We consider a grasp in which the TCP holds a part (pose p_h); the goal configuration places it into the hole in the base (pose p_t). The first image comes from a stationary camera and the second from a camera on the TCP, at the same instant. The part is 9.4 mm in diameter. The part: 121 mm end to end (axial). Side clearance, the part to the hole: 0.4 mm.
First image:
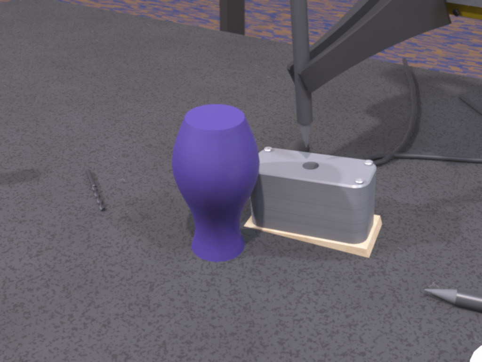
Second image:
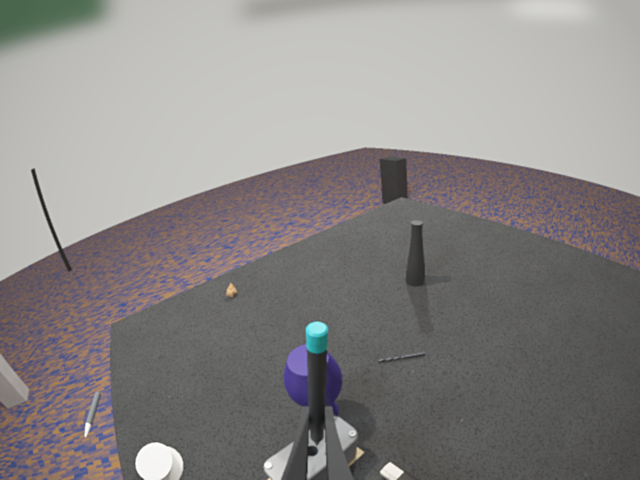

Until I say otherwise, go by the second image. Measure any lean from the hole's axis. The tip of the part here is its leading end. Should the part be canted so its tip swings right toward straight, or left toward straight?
Right
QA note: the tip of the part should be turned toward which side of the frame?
Right
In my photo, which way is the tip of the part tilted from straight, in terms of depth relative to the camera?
Away from the camera
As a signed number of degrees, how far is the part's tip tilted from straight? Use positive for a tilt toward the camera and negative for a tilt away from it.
-2°
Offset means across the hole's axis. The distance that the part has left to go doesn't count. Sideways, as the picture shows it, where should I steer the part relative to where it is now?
Further left
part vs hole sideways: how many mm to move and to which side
4.8 mm, left
